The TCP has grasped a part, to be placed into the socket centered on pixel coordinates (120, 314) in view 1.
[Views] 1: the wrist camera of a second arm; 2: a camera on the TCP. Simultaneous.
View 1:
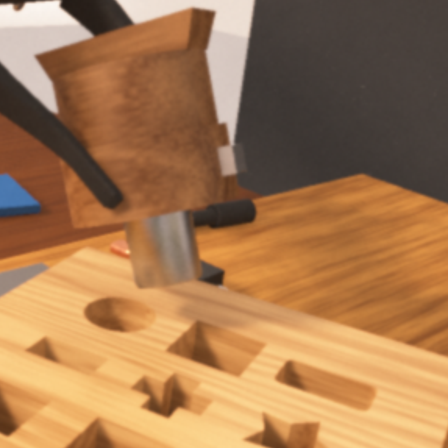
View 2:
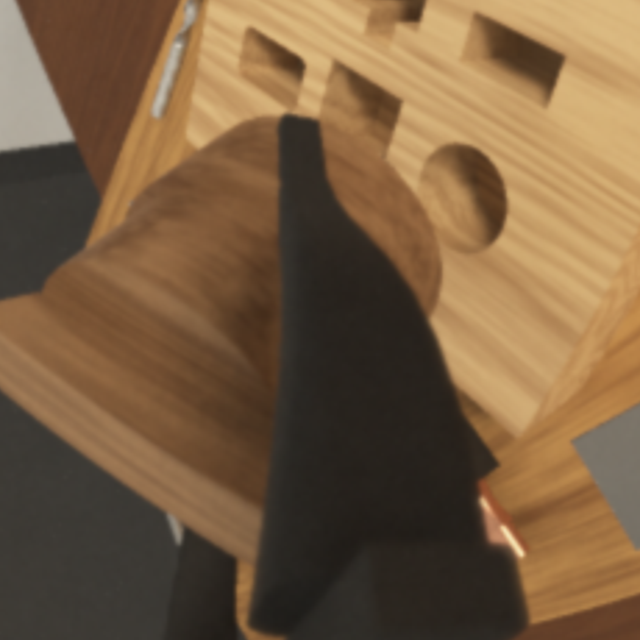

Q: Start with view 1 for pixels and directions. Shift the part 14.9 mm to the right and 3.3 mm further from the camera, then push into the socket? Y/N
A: No. That move goes the wrong way. Swing the part's rear end 16.9° to the right and 16.8° nearer to the camera, pivoting on its tip. Shift the part 14.9 mm to the left and 3.3 mm further from the camera. Then slide it straight in.
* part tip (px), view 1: (169, 281)
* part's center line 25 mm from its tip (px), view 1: (154, 205)
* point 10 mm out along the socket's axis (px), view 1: (122, 287)
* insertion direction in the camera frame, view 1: [-0.08, 0.91, 0.41]
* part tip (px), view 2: (360, 189)
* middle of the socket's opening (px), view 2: (460, 198)
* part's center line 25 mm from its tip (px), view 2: (304, 250)
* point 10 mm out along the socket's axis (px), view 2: (431, 208)
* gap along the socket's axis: 15.7 mm
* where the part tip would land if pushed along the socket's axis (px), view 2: (408, 177)
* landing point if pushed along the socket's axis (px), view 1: (164, 323)
